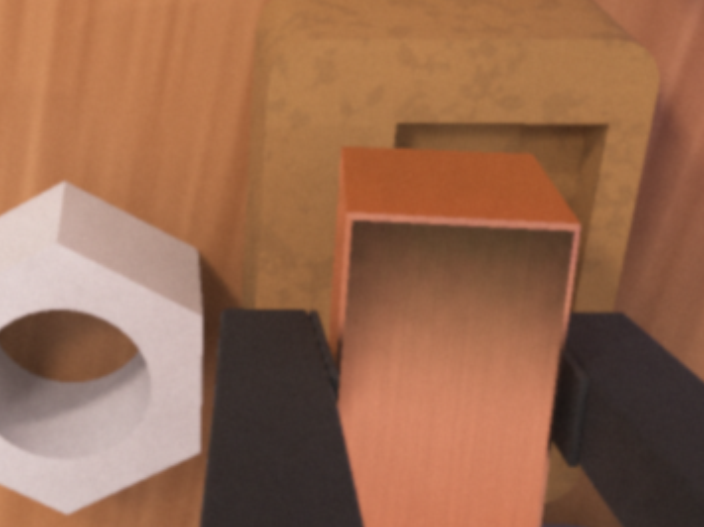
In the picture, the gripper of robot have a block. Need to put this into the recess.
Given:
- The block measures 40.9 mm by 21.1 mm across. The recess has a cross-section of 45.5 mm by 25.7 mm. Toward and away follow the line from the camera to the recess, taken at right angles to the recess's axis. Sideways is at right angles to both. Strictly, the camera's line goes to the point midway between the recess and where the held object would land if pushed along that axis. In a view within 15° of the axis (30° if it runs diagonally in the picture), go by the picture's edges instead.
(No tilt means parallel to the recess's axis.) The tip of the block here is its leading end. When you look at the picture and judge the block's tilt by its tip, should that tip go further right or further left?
The tip should go further left.
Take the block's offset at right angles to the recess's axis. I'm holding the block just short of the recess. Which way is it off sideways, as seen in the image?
Left.
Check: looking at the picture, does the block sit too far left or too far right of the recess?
Too far left
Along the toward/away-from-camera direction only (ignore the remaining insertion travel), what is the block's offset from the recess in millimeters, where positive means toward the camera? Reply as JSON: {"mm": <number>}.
{"mm": 8.1}
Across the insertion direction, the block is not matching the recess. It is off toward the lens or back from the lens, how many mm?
Toward the lens, 8.1 mm.
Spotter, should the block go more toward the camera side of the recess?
No
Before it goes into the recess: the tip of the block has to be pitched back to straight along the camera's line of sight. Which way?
Toward the lens
